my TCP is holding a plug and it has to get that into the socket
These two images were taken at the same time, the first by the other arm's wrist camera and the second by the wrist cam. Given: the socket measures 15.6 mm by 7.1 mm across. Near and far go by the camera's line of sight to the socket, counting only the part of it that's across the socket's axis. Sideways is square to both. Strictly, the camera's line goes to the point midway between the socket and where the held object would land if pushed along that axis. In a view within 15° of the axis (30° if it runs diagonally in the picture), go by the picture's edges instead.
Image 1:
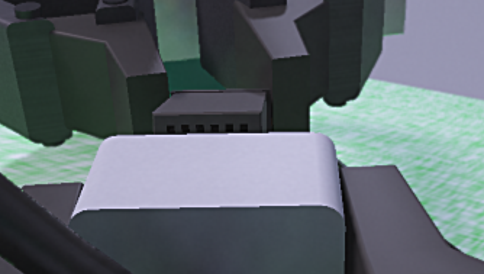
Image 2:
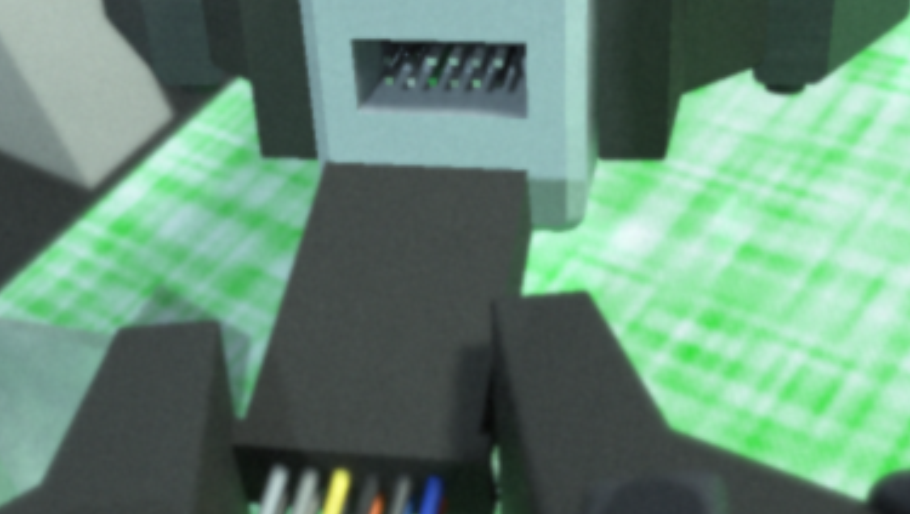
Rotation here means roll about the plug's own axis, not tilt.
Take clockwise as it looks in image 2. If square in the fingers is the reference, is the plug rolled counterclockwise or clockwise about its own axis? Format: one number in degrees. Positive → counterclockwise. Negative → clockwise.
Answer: +5
